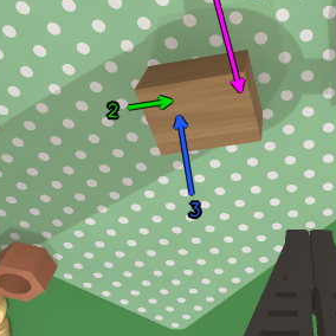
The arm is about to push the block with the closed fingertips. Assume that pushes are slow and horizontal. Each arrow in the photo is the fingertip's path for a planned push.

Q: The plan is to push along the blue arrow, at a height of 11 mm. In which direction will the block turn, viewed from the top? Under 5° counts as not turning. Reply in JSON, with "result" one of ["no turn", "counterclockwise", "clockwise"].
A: {"result": "clockwise"}
